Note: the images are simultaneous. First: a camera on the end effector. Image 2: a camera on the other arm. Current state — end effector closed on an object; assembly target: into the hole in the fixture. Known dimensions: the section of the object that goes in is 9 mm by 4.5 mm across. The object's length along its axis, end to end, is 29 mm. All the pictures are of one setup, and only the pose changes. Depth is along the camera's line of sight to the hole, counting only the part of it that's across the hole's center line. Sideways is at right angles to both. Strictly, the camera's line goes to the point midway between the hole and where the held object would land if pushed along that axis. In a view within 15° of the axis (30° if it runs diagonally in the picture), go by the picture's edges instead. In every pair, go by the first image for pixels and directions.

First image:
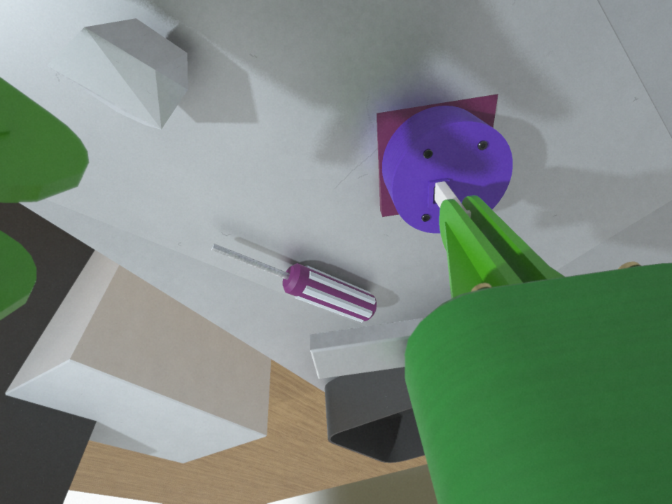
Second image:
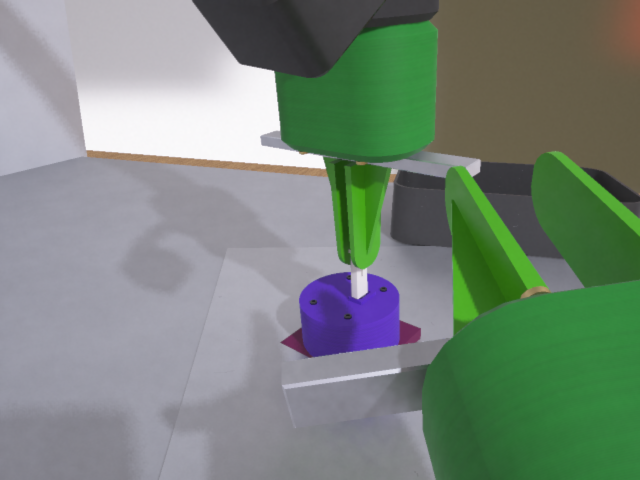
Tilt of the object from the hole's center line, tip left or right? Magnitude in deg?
0°

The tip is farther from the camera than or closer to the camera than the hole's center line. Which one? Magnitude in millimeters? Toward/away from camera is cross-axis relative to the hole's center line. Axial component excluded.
2.1 mm closer

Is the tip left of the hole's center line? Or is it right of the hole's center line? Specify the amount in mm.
1.3 mm right

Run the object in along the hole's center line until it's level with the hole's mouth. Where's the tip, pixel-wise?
(439, 189)

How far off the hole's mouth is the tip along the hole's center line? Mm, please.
0.8 mm

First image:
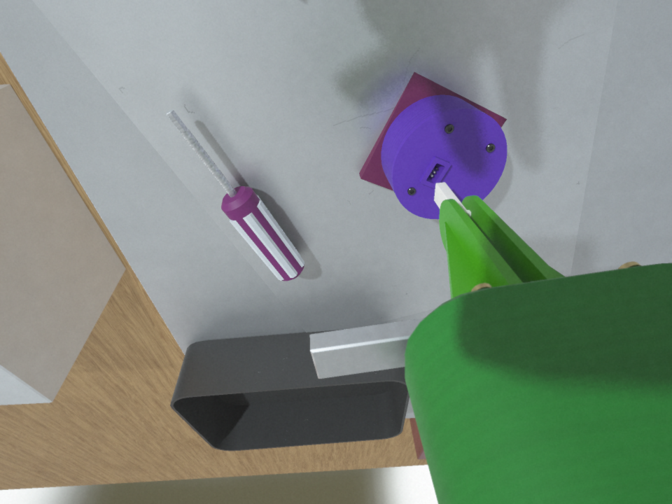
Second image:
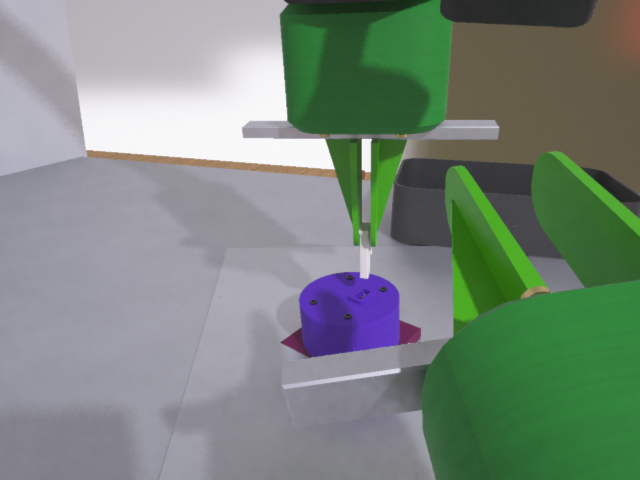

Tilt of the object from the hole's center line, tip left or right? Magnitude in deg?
1° right

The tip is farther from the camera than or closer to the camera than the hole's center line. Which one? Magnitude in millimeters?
2.5 mm farther

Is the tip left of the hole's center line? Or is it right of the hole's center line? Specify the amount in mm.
3.4 mm left

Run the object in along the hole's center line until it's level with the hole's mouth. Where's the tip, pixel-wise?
(432, 181)

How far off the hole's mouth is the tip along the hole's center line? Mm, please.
10.2 mm

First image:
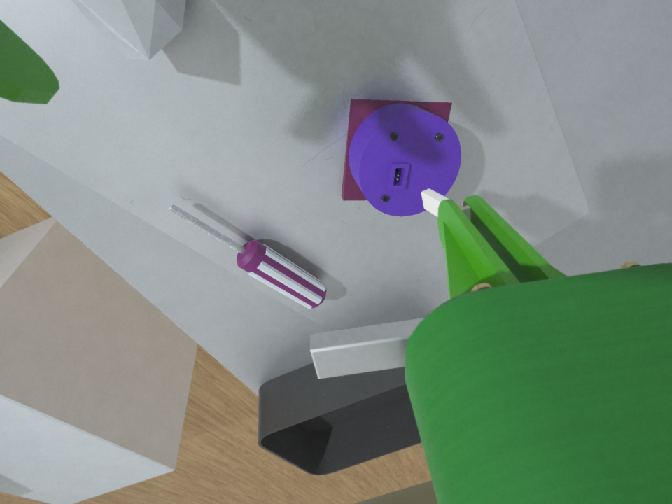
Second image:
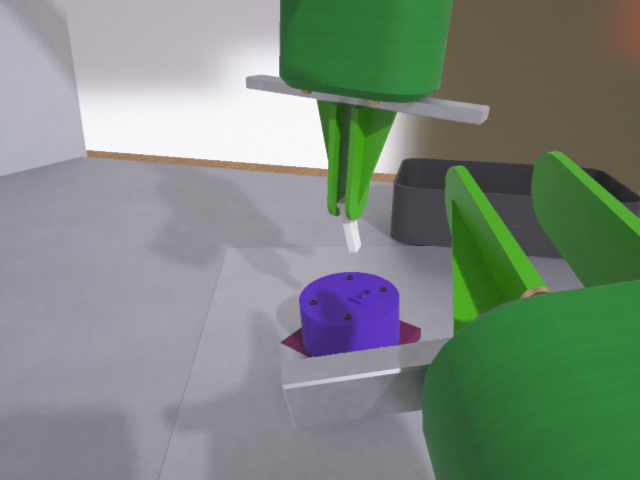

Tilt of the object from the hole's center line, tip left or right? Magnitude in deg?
7° left

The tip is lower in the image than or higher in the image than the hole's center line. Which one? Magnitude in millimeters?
1.6 mm lower

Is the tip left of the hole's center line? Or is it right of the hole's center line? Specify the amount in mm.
4.7 mm right

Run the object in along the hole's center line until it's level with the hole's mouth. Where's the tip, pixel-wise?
(407, 179)

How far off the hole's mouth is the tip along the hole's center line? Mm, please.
26.0 mm

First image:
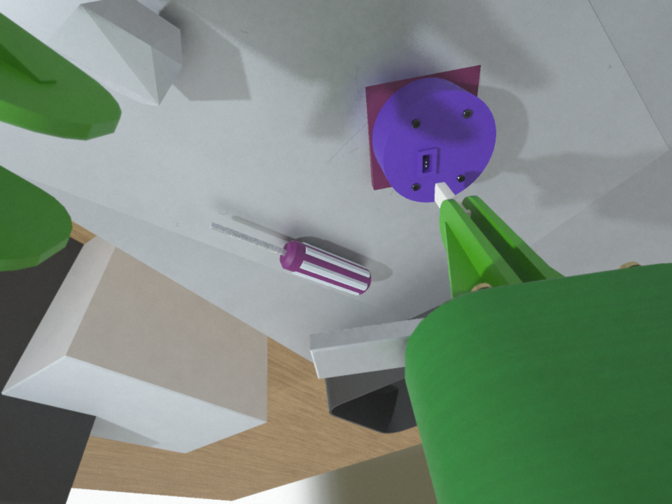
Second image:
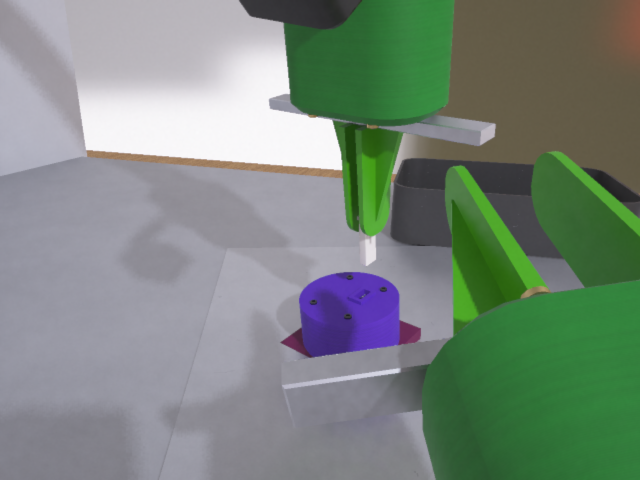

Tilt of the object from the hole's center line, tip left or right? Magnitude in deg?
1° right

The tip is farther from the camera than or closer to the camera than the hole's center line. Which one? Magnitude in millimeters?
5.1 mm farther

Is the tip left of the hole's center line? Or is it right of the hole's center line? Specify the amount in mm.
3.3 mm left

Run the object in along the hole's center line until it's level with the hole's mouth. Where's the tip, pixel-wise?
(427, 174)

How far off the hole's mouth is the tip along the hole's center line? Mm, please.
17.4 mm

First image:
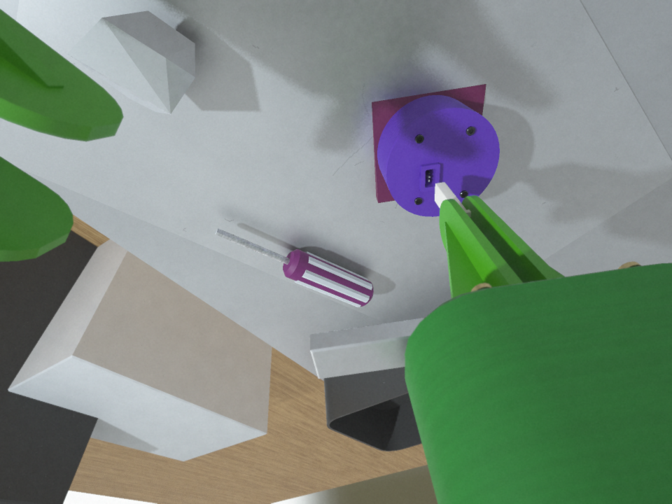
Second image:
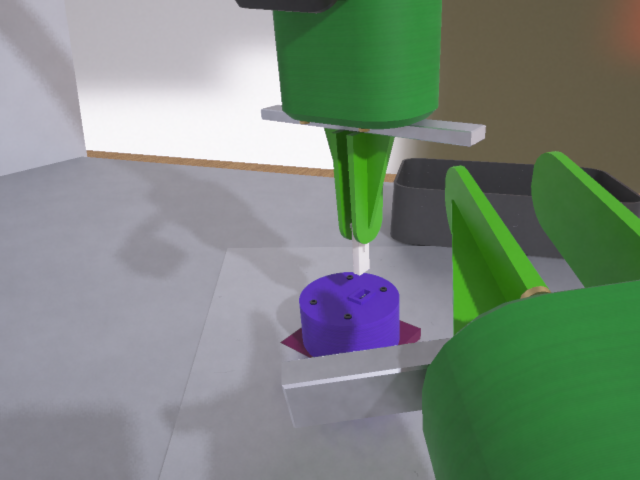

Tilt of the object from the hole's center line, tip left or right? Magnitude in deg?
0°

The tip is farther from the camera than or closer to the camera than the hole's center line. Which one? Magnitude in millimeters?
0.0 mm

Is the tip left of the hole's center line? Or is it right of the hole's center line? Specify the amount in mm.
0.0 mm

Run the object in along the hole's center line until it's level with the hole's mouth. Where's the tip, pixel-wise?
(430, 178)

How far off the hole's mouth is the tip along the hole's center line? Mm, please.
14.5 mm

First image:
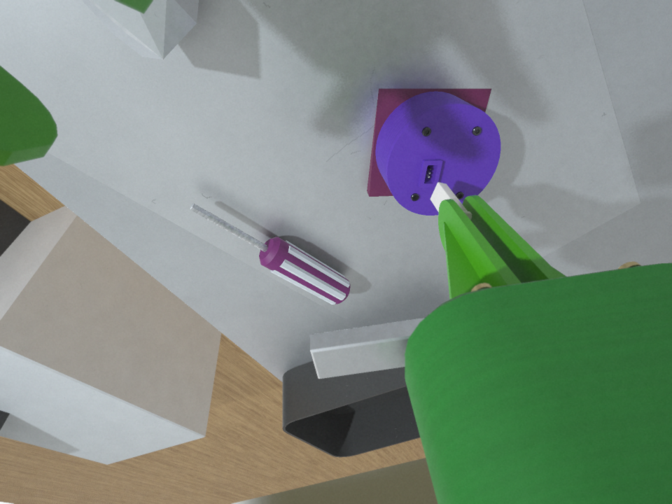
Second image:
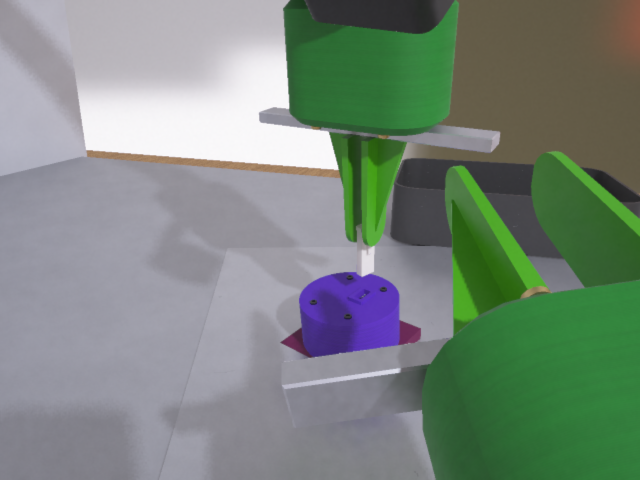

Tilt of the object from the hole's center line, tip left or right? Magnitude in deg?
2° right

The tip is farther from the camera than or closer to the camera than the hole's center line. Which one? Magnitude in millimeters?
2.3 mm farther

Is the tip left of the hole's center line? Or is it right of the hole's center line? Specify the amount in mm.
2.3 mm left

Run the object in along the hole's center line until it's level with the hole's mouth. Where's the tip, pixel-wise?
(429, 180)

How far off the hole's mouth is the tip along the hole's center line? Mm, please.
11.9 mm
